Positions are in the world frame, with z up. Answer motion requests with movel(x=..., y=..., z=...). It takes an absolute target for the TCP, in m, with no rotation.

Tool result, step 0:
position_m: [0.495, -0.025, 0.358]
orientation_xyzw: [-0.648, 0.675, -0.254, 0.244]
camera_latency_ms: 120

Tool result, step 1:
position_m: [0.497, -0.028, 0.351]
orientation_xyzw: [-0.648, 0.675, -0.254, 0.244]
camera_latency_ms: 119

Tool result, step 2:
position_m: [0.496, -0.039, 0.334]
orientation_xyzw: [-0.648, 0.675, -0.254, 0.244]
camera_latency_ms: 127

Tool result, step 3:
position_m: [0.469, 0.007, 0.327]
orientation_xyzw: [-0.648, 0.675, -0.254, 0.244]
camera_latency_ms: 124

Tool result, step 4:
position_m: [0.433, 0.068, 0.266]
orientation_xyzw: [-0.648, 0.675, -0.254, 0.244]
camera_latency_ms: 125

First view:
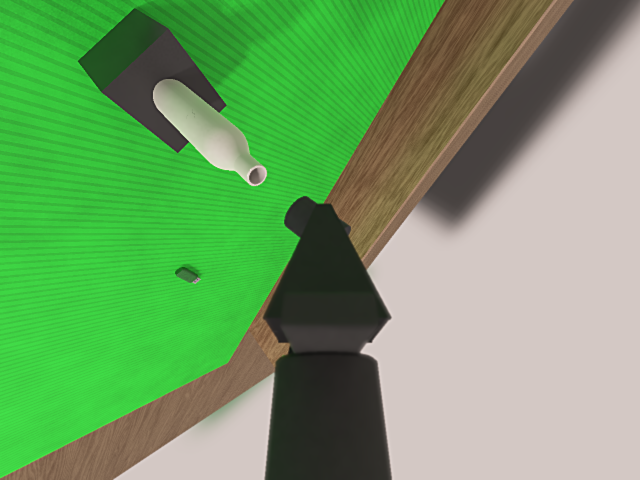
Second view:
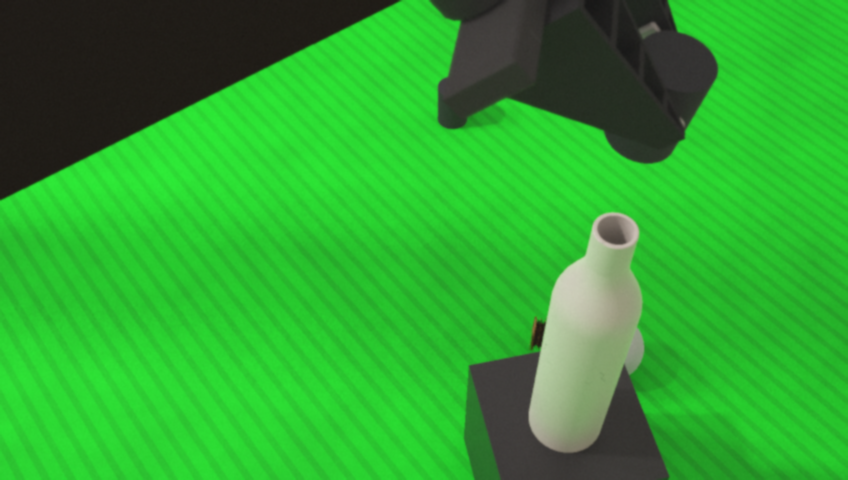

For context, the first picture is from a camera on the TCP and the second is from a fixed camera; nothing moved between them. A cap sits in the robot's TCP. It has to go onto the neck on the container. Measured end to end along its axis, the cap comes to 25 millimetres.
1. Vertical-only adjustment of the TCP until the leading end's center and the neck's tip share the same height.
movel(x=0.433, y=0.068, z=0.231)
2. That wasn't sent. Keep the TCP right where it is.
movel(x=0.433, y=0.068, z=0.266)
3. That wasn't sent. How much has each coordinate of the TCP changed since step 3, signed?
[-0.036, 0.061, -0.061]
